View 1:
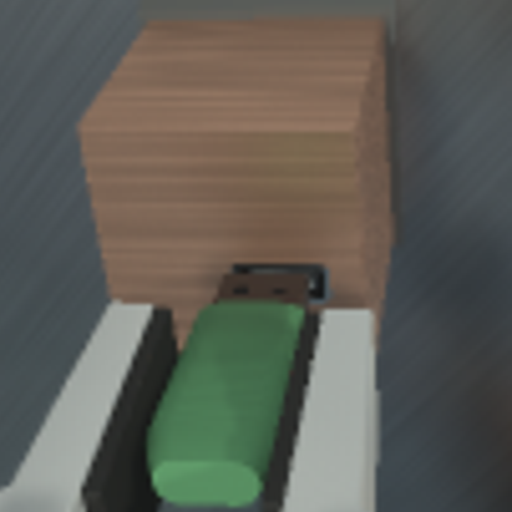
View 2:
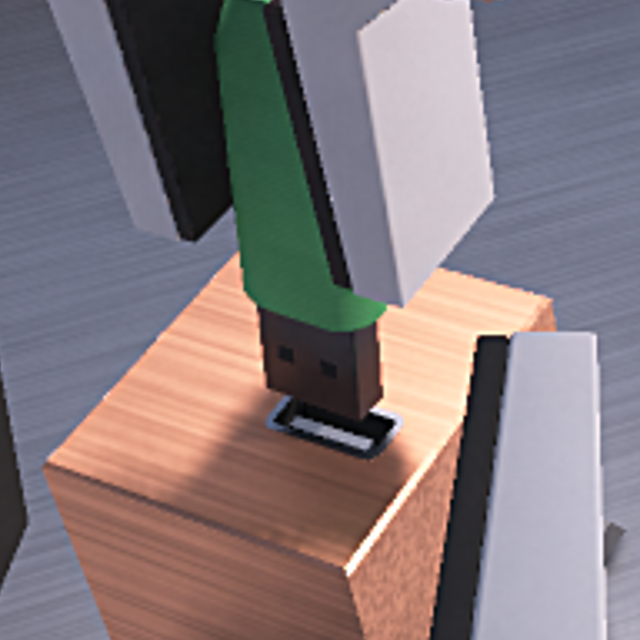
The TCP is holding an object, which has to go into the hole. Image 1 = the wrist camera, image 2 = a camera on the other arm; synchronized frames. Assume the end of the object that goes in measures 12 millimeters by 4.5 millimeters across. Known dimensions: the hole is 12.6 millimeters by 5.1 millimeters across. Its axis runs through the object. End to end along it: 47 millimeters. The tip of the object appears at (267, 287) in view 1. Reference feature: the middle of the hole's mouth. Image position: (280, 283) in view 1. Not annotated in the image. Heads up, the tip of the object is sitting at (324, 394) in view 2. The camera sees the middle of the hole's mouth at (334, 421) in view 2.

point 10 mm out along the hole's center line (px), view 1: (269, 325)
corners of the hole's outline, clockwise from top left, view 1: (235, 267), (323, 268), (325, 298), (239, 297)
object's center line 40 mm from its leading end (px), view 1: (217, 445)
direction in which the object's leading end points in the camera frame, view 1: [-0.01, -0.34, 0.94]
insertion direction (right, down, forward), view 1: [0.03, -0.48, 0.88]
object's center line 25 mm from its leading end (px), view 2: (305, 191)
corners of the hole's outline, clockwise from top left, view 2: (298, 389), (398, 420), (372, 455), (271, 422)
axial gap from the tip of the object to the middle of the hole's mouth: 3 mm
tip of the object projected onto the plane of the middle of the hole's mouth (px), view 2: (329, 411)
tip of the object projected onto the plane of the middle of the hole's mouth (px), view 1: (270, 276)
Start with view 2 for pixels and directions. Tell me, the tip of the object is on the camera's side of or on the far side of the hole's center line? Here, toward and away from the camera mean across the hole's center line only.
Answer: far side
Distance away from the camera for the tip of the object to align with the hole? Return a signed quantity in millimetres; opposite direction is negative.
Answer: -2
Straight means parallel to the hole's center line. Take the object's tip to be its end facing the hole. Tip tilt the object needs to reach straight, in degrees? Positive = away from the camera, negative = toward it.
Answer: +4.8°
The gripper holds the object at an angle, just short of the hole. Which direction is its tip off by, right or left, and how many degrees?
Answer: Left, 7.8 degrees
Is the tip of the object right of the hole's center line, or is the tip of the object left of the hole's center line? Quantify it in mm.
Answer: 0 mm
